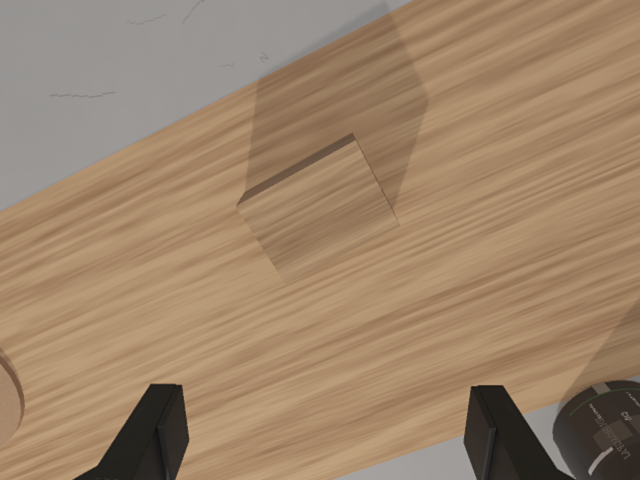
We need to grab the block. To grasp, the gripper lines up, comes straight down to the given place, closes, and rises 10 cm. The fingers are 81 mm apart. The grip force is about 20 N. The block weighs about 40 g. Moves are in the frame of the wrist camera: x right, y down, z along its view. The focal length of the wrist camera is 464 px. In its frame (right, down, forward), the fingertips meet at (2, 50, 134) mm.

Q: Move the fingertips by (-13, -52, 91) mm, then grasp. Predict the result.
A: A finger hits the block on the way in.
